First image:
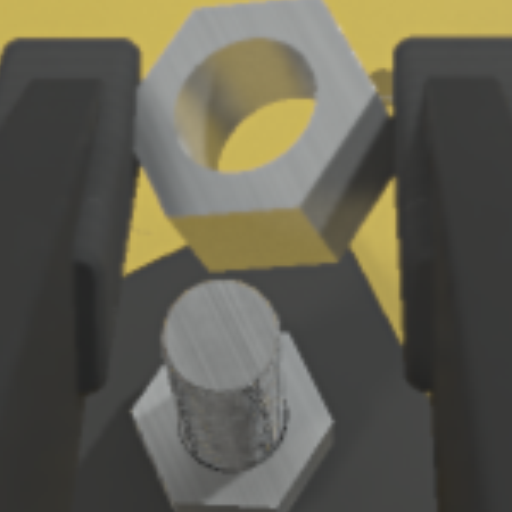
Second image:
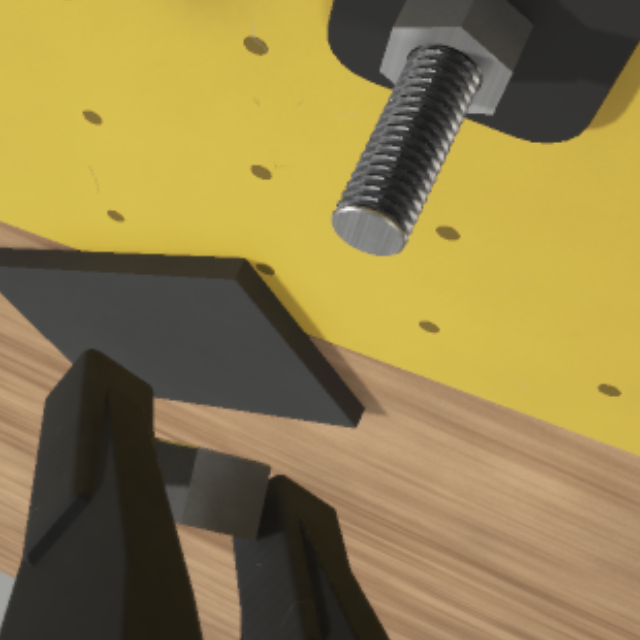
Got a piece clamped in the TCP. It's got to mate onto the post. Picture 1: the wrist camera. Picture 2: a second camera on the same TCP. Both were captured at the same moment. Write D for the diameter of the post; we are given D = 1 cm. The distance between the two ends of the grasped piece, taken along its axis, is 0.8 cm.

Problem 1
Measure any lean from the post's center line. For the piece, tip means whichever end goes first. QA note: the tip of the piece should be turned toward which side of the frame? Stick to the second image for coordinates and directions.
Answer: Right

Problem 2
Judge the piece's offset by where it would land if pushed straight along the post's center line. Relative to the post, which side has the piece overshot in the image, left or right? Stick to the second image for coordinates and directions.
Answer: Left

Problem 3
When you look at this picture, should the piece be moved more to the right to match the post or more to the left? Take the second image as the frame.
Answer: right

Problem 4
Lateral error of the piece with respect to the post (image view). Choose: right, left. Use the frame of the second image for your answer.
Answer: Left

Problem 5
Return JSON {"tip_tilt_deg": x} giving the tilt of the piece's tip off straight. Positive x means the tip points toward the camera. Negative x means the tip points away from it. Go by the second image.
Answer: {"tip_tilt_deg": 16}
